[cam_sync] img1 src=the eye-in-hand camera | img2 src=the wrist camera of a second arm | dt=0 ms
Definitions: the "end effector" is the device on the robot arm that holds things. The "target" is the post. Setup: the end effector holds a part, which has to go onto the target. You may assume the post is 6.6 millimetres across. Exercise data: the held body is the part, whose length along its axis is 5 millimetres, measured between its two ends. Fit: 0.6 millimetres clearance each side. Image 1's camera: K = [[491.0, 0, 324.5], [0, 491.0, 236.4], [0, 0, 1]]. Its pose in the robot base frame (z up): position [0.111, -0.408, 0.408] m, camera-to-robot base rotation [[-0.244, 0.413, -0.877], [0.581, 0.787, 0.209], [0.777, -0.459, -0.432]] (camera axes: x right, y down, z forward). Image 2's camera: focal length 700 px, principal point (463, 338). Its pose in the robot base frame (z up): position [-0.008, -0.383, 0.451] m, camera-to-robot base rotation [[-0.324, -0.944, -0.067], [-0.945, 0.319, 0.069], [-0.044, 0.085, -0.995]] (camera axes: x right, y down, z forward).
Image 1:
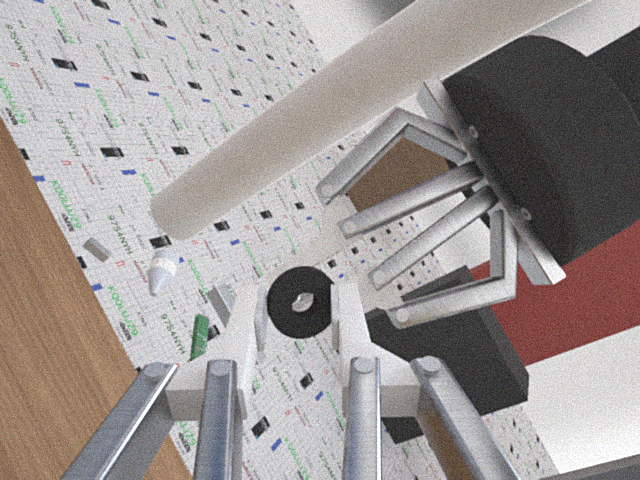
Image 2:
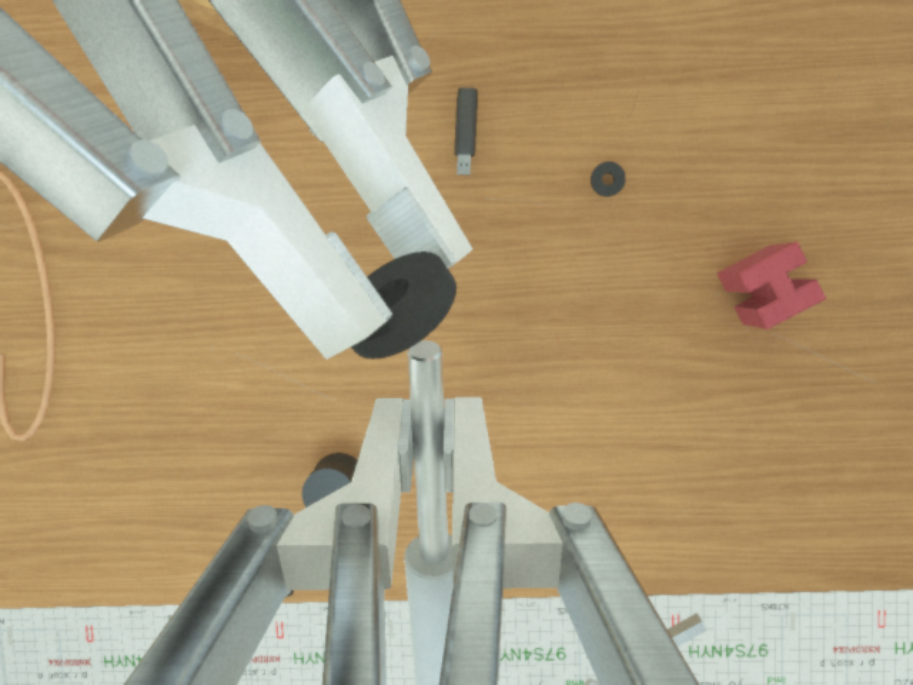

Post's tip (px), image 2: (424, 349)
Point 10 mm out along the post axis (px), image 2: (422, 302)
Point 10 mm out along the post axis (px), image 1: (287, 295)
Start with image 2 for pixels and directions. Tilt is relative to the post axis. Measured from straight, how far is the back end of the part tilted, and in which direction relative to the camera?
4.0°, toward the camera
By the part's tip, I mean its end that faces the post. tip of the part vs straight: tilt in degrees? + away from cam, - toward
+4.0°
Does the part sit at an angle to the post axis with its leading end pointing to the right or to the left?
Right
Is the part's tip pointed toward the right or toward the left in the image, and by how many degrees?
Toward the right, 28.6°
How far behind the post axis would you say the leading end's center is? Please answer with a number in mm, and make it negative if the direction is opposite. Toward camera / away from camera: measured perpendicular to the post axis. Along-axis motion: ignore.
-2
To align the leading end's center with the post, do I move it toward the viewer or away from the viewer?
Away
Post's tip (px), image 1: (289, 294)
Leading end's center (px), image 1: (300, 299)
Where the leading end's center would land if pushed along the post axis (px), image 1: (302, 299)
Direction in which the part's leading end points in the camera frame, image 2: [0.48, 0.67, 0.57]
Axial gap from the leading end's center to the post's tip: 9 mm
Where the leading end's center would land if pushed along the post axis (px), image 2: (406, 357)
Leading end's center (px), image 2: (403, 313)
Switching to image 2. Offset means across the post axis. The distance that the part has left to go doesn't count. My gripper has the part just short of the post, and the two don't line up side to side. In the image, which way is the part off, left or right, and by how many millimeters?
Left, 3 mm
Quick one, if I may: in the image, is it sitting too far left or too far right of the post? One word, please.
left
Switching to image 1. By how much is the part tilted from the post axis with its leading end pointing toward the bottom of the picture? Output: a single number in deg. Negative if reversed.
-20.8
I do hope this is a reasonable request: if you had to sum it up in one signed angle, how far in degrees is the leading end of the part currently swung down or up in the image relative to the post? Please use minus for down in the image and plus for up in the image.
+20.8°
